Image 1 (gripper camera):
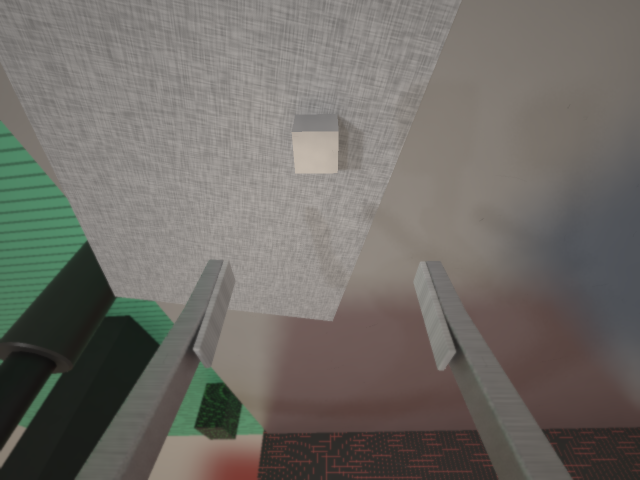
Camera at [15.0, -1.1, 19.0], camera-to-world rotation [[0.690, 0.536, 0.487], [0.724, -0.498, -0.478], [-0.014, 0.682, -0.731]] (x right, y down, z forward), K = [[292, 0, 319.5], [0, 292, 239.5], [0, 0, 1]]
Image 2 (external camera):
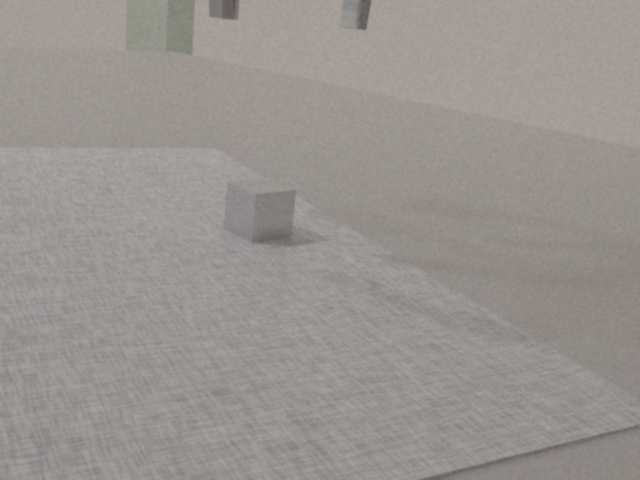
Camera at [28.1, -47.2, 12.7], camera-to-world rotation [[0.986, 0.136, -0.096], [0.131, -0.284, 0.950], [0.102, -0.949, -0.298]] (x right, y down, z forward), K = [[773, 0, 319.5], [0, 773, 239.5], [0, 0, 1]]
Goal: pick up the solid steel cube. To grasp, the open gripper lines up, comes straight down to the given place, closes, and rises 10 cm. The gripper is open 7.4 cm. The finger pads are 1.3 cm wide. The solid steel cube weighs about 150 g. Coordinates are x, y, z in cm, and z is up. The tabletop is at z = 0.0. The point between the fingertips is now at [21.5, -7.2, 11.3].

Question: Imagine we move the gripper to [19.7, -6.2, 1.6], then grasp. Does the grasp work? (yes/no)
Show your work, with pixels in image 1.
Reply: Open fingertips: [253, 126] and [377, 126]
Their height above the table: 1.6 cm
Way in: clear.
The fingers overlap it by 1.0 cm from their tips.
Width at the pads: 2.6 cm
Once gripped, the pads press on it head-on.
Weight: about 150 g
Center of mass: [316, 143], 1.1 cm horizontally from the middle of where it's gripped
The pads can hold that.
Answer: yes
